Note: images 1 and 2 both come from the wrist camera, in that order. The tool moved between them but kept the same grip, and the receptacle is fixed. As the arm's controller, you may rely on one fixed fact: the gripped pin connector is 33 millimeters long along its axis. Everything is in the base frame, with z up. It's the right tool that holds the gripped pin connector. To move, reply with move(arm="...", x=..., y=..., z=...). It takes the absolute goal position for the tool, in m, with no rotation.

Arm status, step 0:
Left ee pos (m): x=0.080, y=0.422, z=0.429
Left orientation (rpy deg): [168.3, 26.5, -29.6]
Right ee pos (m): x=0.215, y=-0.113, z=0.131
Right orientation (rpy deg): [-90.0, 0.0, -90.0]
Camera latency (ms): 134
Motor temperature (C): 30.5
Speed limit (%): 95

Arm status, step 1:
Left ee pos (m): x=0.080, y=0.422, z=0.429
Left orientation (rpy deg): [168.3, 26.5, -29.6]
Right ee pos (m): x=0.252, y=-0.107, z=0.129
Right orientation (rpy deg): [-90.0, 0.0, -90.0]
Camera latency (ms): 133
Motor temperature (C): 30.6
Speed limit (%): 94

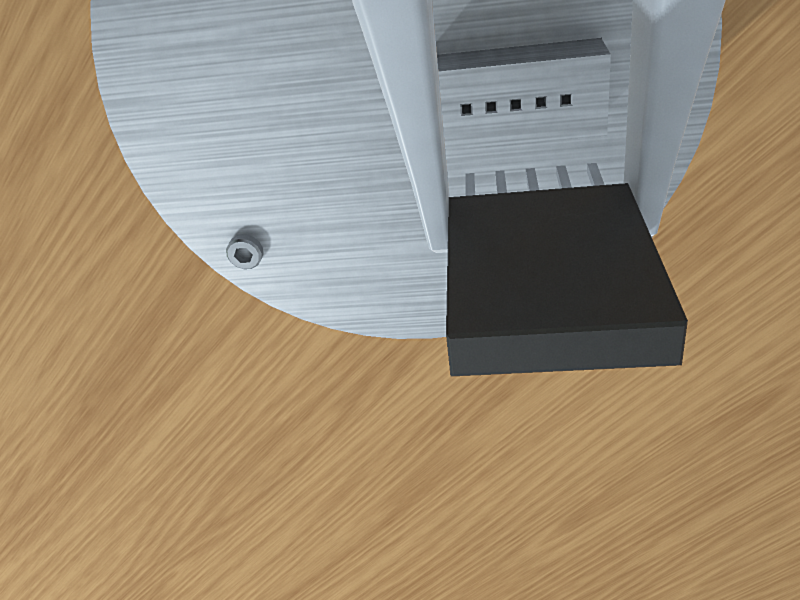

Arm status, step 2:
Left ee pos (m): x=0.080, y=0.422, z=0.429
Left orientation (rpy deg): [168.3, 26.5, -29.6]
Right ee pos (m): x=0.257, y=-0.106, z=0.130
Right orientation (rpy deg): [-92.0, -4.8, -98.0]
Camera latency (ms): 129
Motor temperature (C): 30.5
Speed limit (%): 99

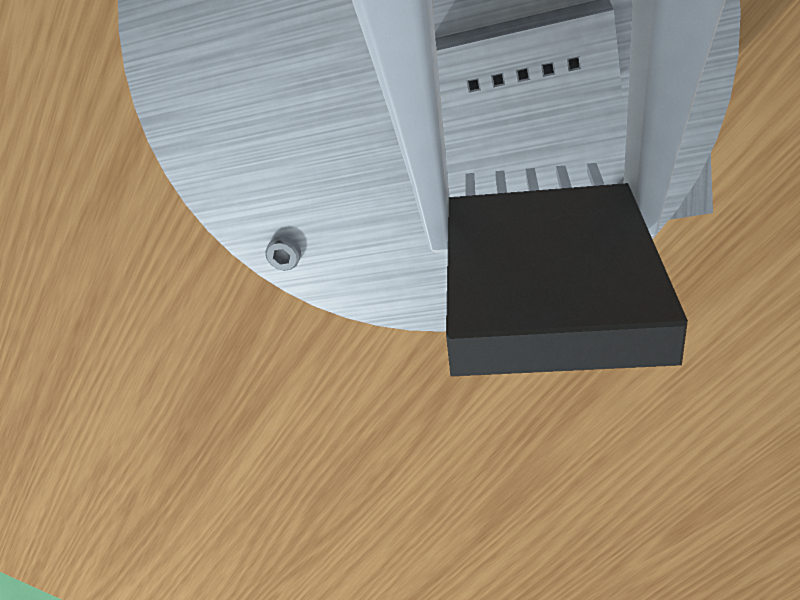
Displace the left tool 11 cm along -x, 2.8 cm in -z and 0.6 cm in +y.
move(arm="left", x=-0.030, y=0.428, z=0.401)
